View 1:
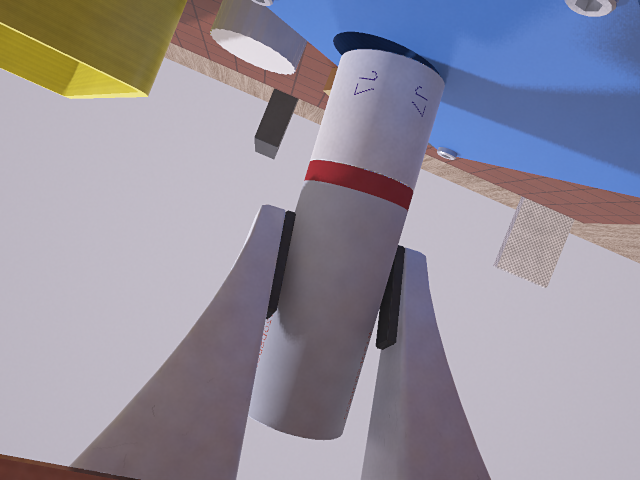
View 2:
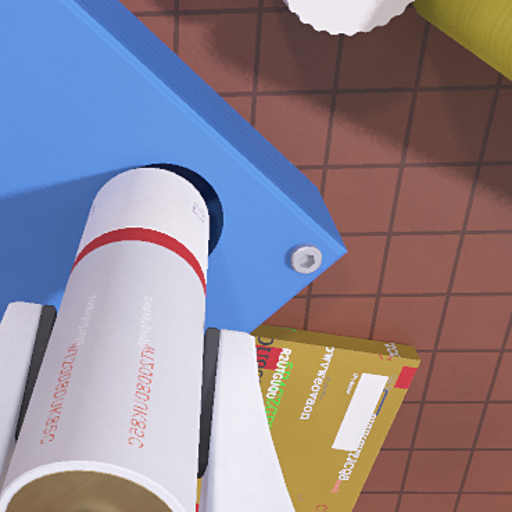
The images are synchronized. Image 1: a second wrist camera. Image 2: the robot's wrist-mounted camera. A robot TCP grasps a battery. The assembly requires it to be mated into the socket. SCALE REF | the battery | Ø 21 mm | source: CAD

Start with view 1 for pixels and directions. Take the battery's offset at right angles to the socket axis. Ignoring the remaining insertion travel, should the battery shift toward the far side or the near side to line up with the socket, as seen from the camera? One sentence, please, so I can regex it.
It should shift toward the near side.
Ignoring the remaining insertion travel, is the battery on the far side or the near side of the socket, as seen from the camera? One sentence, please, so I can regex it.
It is on the far side.
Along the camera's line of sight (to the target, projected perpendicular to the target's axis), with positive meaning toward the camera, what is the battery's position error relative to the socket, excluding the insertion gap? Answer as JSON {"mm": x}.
{"mm": -0.9}
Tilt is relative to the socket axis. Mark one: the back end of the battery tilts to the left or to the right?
right
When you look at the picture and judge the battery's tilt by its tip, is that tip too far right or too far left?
The tip is too far left.
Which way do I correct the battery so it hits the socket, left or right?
left
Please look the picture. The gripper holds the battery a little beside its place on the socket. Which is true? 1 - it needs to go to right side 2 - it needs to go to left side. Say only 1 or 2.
2
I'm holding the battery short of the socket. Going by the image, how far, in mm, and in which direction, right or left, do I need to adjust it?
1.9 mm, left
